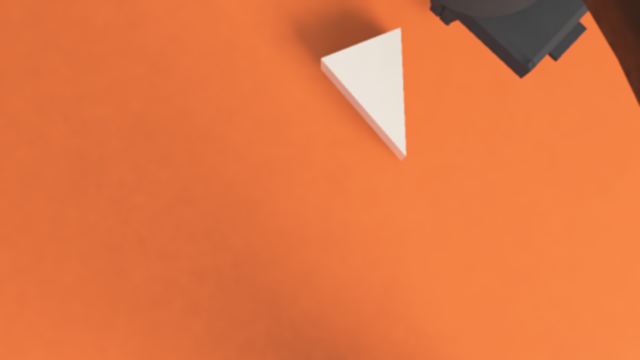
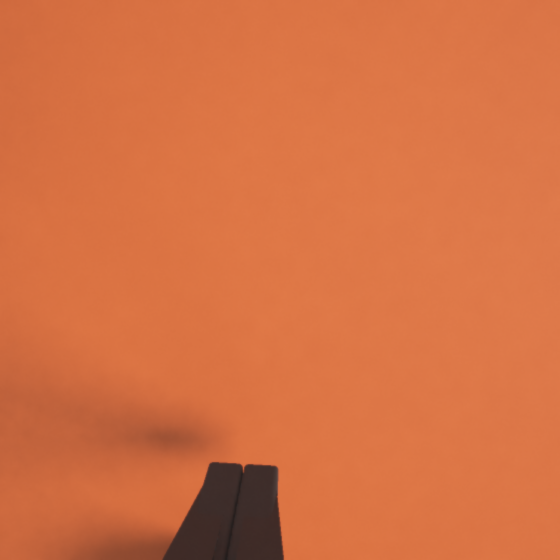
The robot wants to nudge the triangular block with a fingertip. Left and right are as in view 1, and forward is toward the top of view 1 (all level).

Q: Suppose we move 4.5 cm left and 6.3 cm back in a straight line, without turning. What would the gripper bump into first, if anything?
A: The triangular block
